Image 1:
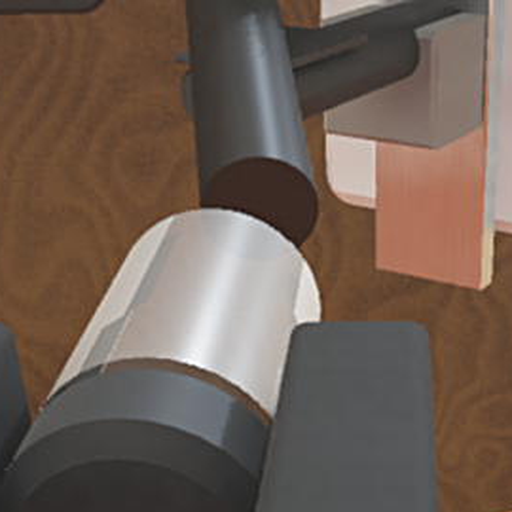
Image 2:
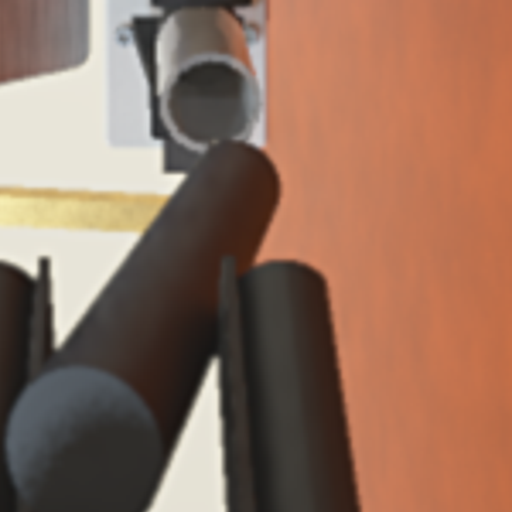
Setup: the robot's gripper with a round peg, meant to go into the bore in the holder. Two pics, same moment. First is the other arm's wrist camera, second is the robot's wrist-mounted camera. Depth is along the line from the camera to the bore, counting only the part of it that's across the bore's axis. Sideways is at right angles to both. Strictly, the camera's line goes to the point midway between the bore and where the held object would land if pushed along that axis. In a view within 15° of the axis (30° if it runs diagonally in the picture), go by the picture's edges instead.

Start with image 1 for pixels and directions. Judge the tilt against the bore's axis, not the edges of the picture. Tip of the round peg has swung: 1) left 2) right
2
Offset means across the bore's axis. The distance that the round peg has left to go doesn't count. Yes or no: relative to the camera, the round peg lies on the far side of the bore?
Yes
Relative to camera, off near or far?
Far
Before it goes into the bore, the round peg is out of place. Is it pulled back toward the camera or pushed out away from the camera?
Pushed out
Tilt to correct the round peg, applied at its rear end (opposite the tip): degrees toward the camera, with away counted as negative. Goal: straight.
-9.9°
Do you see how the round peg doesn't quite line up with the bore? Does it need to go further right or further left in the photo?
It needs to go further left.
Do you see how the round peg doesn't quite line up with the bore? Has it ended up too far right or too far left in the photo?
It's ended up too far right.
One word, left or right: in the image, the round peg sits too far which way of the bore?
right
